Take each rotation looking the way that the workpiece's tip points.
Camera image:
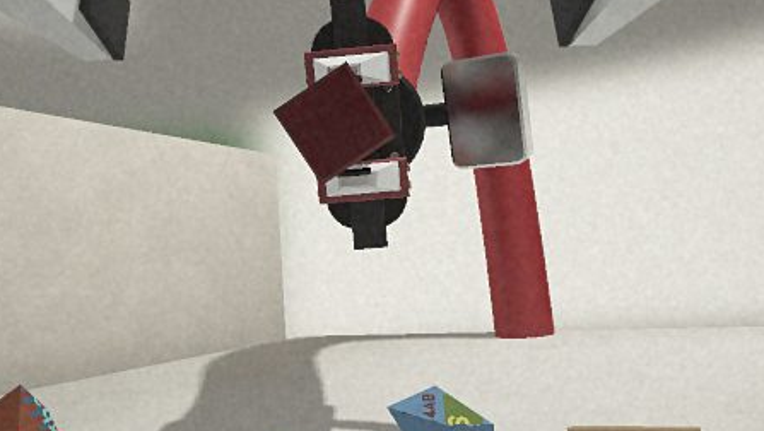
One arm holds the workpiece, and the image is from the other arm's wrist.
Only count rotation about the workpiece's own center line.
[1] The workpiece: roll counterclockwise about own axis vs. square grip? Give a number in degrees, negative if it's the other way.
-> -28
